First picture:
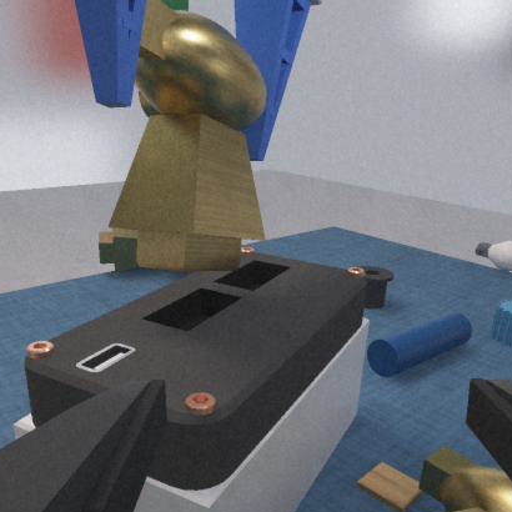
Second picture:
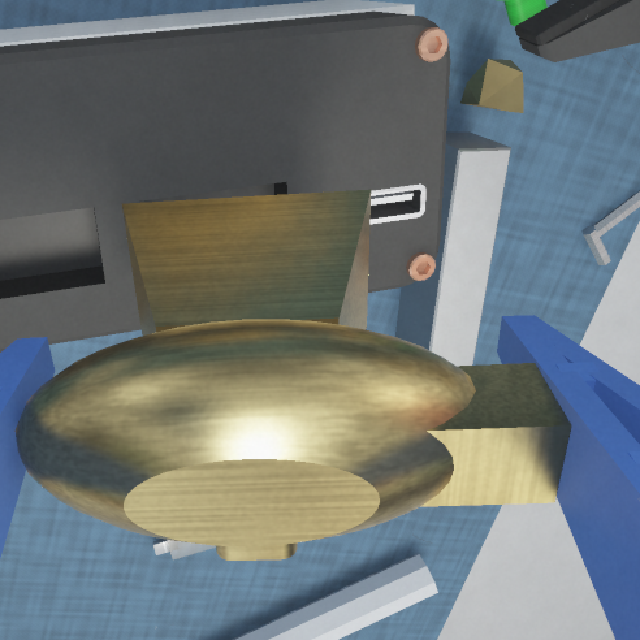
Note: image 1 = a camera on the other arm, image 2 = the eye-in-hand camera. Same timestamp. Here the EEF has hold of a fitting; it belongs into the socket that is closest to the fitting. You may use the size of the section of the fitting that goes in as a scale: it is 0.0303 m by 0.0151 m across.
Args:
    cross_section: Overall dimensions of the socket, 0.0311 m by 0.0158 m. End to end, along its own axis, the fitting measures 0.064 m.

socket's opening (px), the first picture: (194, 307)
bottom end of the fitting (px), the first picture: (191, 268)
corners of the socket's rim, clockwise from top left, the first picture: (141, 318), (201, 287), (242, 297), (187, 331)
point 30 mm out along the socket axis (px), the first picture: (194, 208)
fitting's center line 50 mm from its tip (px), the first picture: (202, 85)
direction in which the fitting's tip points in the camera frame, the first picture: [-0.08, 0.99, 0.13]
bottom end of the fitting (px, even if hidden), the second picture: (249, 242)
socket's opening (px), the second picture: (213, 229)
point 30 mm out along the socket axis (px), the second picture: (251, 287)
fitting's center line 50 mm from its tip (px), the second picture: (250, 421)
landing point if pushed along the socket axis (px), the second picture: (232, 220)
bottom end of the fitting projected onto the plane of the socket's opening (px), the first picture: (191, 312)
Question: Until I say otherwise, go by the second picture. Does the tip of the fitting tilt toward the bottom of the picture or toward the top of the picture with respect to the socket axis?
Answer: up
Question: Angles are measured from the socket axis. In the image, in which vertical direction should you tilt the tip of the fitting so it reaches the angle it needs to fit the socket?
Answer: Down
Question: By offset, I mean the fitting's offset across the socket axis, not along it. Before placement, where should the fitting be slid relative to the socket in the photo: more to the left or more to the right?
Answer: It should be slid more to the left.
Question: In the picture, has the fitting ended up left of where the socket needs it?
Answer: No
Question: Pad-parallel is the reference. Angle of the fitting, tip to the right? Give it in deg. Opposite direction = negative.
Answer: 0.0
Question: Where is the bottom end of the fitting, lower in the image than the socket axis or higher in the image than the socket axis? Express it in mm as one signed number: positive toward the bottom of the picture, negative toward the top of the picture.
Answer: -1.7
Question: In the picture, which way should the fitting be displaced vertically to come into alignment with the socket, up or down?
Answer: Down
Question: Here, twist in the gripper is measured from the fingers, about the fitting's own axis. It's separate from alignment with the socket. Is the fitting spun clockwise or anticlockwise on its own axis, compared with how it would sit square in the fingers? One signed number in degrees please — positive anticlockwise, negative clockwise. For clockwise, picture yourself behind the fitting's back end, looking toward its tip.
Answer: 0.0
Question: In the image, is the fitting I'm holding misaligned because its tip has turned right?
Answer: Yes
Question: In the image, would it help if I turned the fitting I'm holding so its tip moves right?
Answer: No
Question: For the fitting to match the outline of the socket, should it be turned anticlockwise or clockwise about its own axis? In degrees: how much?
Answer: clockwise, 0.6°
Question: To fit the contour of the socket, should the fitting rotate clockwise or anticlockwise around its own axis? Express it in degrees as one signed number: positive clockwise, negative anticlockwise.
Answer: 0.6
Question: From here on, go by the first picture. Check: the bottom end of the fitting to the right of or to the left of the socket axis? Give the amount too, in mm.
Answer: left, 1.0 mm
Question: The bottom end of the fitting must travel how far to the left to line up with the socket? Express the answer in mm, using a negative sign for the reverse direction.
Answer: -1.0
